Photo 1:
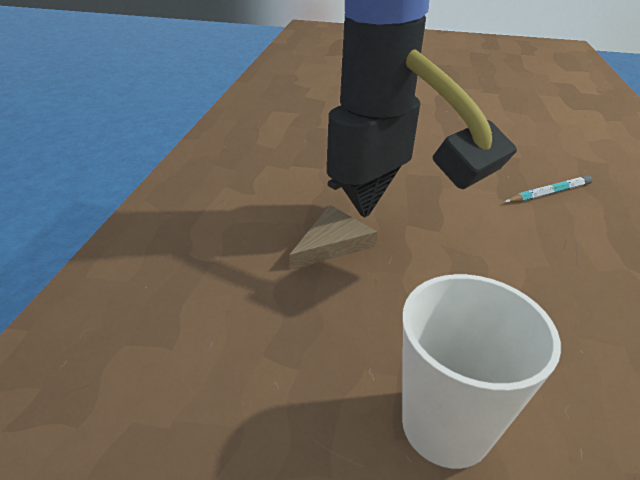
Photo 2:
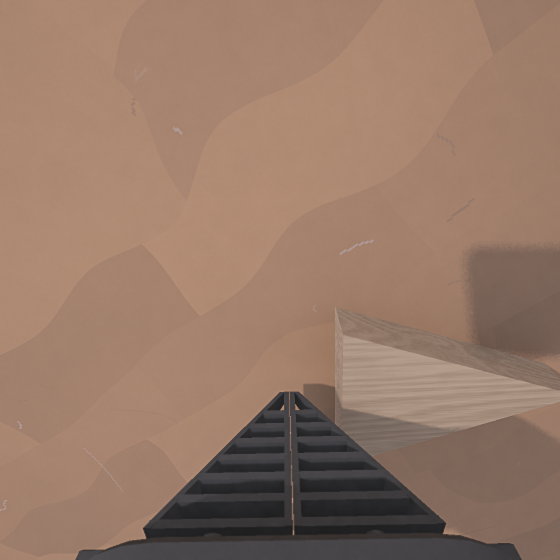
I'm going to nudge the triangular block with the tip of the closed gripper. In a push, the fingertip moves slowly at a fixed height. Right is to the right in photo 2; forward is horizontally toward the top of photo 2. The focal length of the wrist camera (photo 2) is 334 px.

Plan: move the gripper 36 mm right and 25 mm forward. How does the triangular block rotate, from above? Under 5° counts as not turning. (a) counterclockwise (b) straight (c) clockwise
c

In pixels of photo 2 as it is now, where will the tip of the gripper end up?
[391, 345]
